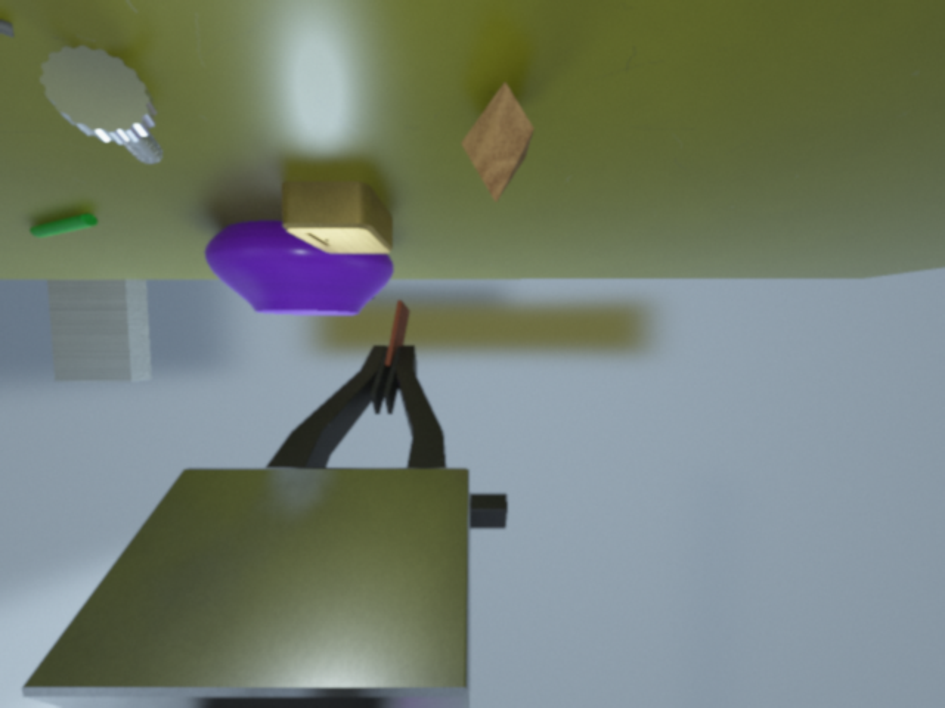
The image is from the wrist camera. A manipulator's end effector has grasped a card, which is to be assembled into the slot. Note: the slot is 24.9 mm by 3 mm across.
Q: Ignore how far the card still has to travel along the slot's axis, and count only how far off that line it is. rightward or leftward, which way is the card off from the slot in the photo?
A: rightward
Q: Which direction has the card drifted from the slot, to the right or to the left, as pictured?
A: It has drifted to the right.
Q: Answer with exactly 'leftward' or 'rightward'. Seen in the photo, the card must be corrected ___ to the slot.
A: leftward
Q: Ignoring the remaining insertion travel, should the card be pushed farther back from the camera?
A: Yes.
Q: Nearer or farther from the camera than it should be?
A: nearer
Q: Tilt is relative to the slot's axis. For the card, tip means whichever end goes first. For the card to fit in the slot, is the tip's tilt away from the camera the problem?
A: Yes
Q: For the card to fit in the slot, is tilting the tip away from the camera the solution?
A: No
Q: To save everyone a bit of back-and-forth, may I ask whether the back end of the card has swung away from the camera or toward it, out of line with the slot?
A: Toward
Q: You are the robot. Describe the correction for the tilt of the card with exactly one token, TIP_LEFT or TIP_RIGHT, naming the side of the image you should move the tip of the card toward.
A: TIP_LEFT
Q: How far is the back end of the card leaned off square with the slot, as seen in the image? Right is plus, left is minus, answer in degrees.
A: -12°
